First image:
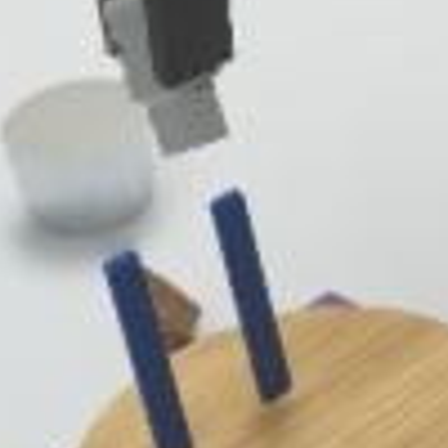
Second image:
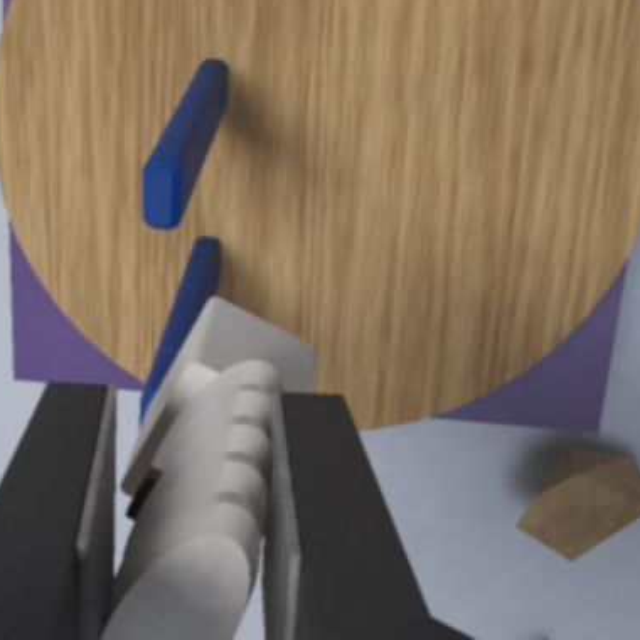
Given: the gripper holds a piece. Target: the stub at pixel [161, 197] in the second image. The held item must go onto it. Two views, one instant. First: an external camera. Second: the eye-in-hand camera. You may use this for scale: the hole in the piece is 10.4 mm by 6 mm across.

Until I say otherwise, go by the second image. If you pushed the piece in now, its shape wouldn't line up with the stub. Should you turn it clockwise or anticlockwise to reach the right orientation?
Turn it anticlockwise.
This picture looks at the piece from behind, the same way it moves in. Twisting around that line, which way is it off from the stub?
Clockwise.
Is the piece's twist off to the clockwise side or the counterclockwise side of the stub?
clockwise
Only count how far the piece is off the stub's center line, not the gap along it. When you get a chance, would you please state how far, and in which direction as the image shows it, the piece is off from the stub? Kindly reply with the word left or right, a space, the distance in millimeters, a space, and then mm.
right 14 mm
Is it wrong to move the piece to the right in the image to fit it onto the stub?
Yes
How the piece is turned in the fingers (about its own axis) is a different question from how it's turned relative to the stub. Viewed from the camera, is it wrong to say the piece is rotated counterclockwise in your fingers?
Yes
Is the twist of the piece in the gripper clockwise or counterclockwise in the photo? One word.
clockwise
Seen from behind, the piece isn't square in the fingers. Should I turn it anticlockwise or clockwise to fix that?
anticlockwise
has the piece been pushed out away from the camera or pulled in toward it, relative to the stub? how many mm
pushed out away from the camera, 8 mm
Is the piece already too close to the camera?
No
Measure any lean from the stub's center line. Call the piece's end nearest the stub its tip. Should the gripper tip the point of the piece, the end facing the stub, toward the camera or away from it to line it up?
Away from it
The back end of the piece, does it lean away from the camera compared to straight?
Yes
